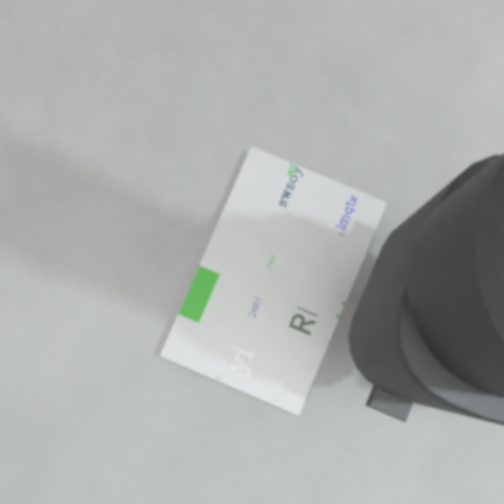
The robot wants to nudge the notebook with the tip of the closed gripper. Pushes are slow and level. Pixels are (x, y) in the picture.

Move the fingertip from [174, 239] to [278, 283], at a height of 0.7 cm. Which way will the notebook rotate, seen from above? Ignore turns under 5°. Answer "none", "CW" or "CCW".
none
